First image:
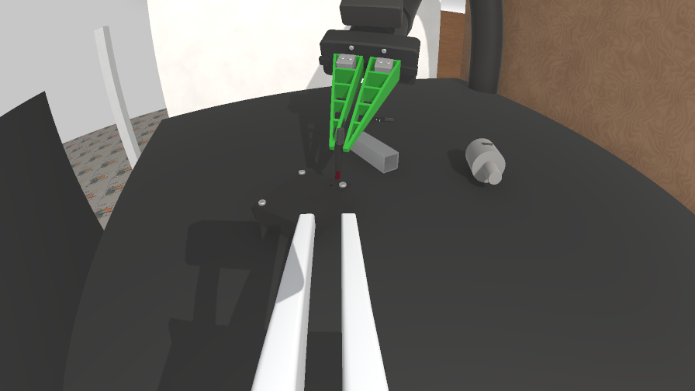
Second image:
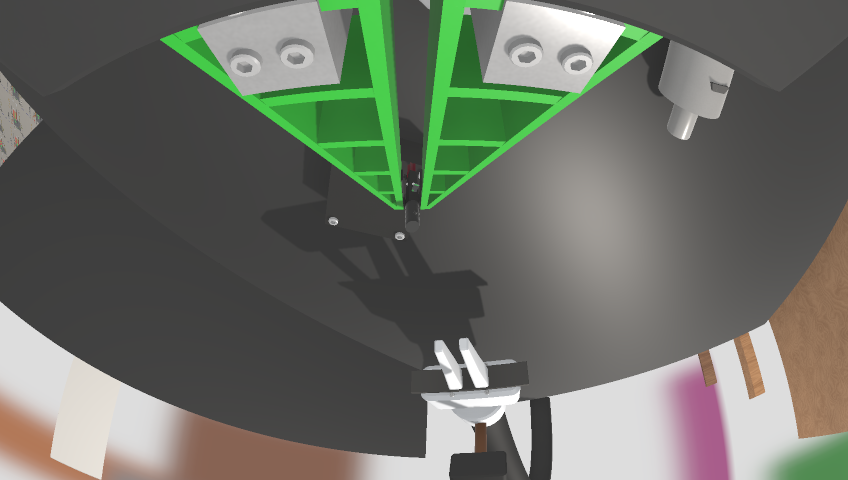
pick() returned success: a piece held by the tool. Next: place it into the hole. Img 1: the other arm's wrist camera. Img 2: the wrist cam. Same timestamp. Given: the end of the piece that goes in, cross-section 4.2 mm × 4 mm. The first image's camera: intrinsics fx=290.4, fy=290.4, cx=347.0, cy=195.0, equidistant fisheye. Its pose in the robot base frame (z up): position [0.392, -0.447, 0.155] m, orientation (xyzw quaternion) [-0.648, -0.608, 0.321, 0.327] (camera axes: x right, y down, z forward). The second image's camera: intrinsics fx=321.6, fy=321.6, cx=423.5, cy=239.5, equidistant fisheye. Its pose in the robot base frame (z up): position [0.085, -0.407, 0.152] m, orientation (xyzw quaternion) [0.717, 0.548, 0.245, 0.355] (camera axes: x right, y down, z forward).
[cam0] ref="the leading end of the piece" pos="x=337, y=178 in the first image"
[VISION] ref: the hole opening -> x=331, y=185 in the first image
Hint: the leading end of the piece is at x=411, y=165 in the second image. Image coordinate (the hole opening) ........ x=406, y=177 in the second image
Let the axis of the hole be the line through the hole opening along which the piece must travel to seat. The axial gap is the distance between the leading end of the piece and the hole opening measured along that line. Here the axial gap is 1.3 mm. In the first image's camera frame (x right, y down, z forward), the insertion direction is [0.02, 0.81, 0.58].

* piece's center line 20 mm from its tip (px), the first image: x=338, y=157
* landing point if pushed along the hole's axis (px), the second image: x=411, y=163
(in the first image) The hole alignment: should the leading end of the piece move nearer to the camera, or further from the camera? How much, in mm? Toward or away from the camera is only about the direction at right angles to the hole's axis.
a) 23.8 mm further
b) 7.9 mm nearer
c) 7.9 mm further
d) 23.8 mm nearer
b
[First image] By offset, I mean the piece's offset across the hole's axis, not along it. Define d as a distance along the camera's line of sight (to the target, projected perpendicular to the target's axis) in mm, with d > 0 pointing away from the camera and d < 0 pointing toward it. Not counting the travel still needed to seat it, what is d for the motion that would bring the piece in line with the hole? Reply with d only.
-7.9
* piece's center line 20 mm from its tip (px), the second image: x=411, y=188
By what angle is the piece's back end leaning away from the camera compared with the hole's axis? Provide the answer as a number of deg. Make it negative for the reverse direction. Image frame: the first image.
3
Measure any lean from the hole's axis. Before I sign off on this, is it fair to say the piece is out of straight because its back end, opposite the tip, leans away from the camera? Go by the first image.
Yes
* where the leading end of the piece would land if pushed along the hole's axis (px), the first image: x=337, y=180
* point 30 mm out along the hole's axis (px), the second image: x=401, y=218
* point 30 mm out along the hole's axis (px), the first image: x=329, y=153
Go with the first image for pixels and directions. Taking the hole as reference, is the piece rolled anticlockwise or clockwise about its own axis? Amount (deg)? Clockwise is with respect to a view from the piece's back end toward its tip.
Unclear from this view: probably between 21° clockwise and 16° anticlockwise. I'd look again from closer, or from another side.
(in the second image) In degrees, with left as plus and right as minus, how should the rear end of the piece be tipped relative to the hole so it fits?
+4°
